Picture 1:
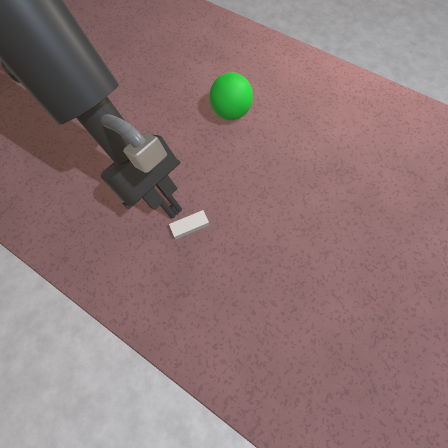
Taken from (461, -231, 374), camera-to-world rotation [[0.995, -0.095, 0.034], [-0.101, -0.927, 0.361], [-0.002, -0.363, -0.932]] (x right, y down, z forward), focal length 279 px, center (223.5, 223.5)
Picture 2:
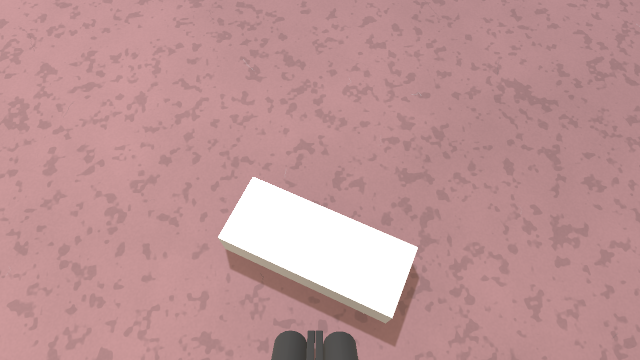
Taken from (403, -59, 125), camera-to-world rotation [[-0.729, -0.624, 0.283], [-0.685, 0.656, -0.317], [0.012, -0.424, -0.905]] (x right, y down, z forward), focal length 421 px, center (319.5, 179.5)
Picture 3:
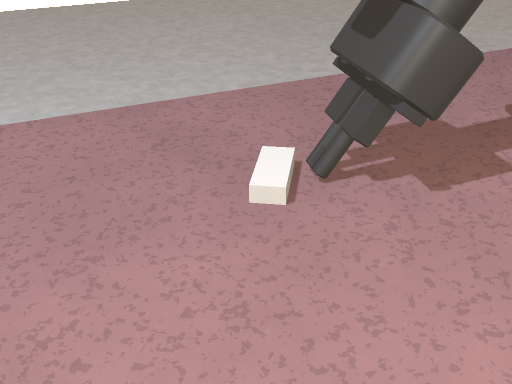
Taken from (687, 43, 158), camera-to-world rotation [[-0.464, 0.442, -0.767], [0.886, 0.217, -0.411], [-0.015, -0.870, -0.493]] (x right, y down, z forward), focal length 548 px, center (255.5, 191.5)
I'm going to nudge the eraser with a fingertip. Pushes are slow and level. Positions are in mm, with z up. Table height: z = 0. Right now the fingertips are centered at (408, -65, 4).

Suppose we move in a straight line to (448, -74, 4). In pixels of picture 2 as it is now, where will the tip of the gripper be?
(239, 222)

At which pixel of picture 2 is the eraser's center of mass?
(317, 248)

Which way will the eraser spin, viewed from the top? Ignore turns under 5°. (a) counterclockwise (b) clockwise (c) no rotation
b

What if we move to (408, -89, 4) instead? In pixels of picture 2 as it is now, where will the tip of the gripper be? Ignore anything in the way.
(373, 280)

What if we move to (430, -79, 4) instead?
(295, 252)
